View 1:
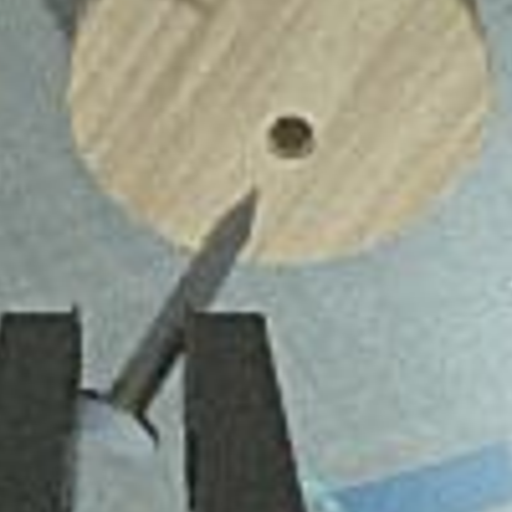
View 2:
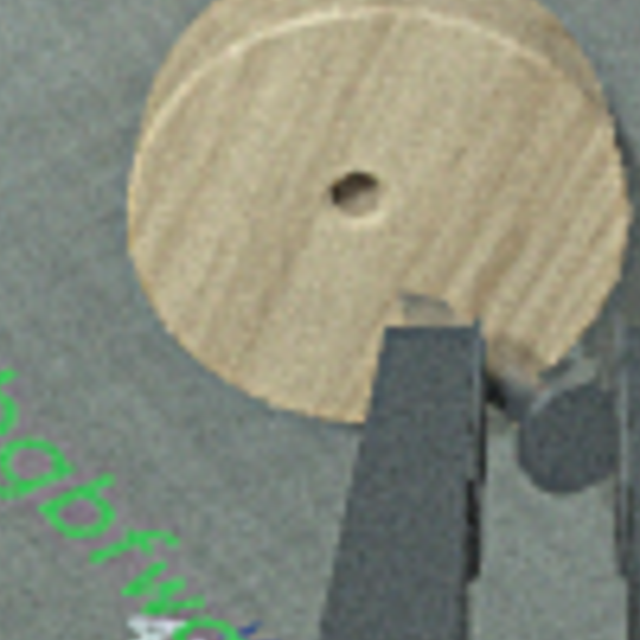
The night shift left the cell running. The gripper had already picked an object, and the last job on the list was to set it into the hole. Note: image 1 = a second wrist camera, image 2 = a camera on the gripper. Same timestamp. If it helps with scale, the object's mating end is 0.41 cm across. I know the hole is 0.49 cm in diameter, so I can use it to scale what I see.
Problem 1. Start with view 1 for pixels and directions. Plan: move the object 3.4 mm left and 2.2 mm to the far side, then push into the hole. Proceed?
Not yet. That move goes the wrong way. Tilt the object's back end 23 degrees right and 12 degrees to the near side, pivoting on its tip. Move the object 3.4 mm right and 2.2 mm to the far side. Then slide it straight in.
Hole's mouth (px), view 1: (290, 136)
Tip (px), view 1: (257, 188)
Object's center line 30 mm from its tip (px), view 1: (119, 414)
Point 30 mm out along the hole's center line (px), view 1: (287, 323)
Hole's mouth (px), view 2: (357, 200)
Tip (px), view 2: (400, 293)
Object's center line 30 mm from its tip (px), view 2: (564, 432)
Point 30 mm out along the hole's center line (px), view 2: (360, 407)
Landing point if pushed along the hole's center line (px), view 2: (396, 217)
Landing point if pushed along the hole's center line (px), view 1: (260, 120)
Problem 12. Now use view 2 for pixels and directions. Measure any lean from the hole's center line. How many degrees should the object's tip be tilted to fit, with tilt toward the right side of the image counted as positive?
22°
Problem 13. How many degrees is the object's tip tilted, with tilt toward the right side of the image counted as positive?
-22°
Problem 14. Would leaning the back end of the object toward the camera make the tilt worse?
Yes
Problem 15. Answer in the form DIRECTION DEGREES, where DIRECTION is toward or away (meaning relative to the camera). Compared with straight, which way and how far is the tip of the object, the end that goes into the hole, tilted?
away 14
